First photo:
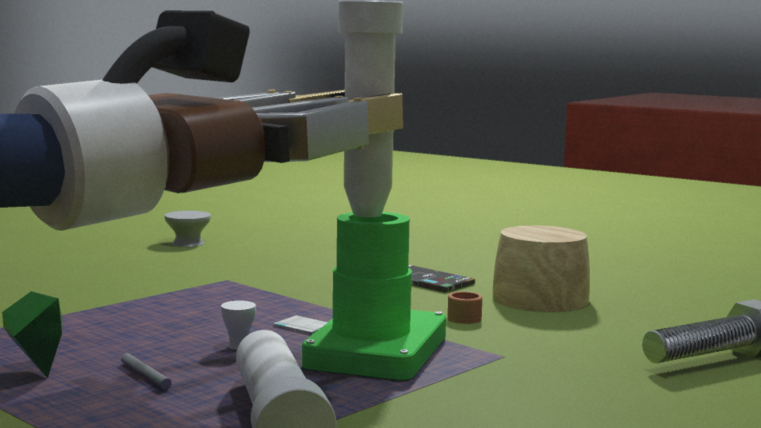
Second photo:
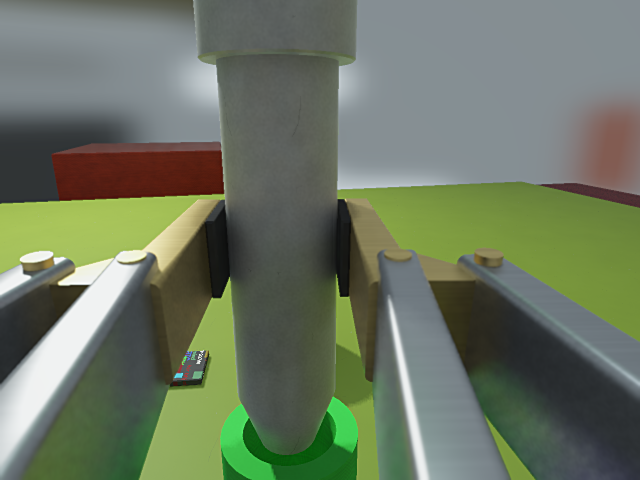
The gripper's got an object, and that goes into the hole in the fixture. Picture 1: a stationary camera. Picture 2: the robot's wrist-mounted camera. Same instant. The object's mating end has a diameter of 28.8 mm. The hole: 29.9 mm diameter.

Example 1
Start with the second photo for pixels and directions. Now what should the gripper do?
Shift the object 0.5 mm right and 4.8 mm farther from the camera. Then guide it straight in.
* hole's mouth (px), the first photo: (373, 217)
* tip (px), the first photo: (367, 214)
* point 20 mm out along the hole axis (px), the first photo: (374, 184)
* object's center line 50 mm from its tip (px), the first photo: (368, 130)
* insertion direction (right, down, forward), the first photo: [-0.02, 0.98, 0.18]
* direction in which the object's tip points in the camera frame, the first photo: [-0.02, 0.98, 0.18]
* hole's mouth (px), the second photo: (289, 429)
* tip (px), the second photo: (288, 434)
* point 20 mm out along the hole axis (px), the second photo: (288, 374)
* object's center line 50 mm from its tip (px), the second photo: (284, 283)
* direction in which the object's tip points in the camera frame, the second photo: [0.00, 0.96, 0.29]
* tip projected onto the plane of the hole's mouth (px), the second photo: (288, 440)
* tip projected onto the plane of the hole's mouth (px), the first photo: (367, 218)

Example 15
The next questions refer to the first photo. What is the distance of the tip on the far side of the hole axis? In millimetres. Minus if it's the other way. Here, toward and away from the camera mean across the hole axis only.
-3.1

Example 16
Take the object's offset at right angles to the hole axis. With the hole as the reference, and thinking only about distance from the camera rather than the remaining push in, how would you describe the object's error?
Closer to the camera than the target
